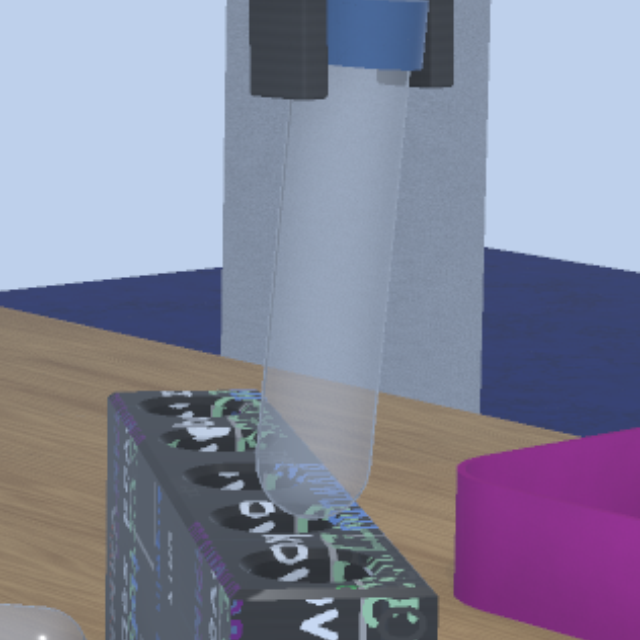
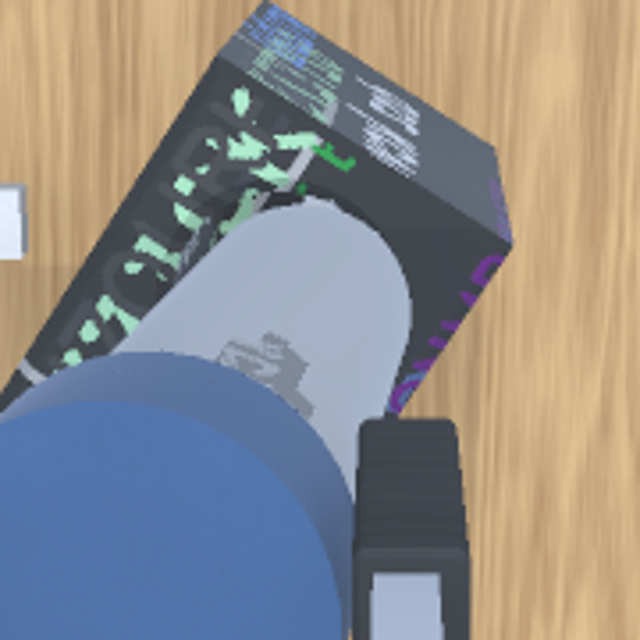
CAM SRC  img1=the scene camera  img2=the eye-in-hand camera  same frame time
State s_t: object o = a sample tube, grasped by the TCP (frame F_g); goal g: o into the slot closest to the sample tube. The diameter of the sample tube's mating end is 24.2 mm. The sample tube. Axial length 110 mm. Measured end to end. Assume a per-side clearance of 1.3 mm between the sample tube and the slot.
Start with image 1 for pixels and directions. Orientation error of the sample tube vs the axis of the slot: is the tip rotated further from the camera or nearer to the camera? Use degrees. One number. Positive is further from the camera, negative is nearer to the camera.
0

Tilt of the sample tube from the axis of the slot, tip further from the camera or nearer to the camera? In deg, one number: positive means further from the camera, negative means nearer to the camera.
0

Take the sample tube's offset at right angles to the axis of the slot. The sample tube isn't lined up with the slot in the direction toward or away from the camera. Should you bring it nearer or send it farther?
Farther

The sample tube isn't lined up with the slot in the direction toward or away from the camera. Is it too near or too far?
Too near

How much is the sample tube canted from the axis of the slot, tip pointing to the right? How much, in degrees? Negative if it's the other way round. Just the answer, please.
-4

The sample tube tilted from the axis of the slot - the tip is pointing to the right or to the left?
Left
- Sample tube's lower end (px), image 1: (307, 516)
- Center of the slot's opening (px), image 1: (311, 564)
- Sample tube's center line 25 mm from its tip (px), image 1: (319, 399)
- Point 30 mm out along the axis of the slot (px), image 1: (313, 425)
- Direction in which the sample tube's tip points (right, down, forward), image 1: [-0.09, 0.99, 0.12]
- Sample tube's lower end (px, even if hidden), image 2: (315, 292)
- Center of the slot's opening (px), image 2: (279, 300)
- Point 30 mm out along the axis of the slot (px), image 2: (259, 367)
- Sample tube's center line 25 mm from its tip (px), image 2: (287, 337)
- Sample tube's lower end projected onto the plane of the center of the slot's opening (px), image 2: (320, 269)
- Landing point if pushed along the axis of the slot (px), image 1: (306, 572)
